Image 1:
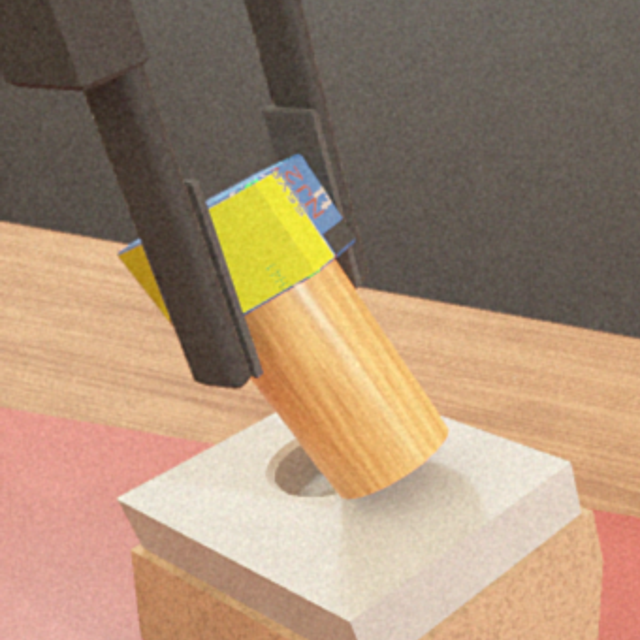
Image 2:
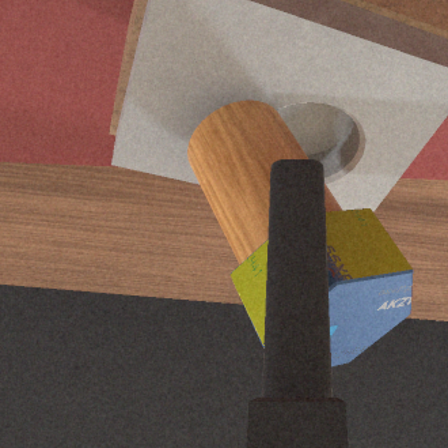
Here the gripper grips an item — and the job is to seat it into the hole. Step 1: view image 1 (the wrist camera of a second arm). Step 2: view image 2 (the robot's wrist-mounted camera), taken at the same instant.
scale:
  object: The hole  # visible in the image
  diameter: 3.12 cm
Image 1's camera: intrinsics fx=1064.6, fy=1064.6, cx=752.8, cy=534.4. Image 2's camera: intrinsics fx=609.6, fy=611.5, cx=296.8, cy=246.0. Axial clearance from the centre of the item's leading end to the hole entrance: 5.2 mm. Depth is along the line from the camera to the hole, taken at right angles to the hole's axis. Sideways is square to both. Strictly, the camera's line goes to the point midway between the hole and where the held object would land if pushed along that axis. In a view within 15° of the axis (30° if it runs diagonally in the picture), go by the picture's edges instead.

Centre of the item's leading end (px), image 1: (394, 461)
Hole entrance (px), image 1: (340, 455)
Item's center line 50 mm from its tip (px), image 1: (250, 261)
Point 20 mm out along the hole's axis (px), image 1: (313, 381)
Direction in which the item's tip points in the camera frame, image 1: [0.42, 0.77, 0.48]
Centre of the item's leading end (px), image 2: (236, 143)
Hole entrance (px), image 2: (307, 148)
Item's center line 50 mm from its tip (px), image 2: (317, 283)
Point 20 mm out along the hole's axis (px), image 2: (312, 200)
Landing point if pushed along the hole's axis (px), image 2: (236, 129)
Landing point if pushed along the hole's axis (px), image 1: (400, 480)

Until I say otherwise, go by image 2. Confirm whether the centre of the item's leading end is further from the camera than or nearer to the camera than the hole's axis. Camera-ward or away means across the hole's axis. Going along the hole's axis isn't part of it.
Nearer

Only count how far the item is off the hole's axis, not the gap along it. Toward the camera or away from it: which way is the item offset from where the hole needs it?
Toward

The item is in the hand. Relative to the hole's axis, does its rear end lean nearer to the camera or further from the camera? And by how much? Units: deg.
Further, 0.9°

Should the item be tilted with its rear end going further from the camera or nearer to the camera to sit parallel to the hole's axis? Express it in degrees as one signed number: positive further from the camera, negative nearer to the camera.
-0.9

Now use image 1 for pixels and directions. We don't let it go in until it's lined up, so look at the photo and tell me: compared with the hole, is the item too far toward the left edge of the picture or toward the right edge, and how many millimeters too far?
Toward the right edge, 10.7 mm

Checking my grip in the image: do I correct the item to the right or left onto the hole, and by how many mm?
Left, 10.7 mm

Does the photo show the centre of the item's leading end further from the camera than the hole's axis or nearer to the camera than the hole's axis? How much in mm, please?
Nearer, 18.5 mm

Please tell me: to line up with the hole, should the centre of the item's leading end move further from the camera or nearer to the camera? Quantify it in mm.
Further, 18.5 mm
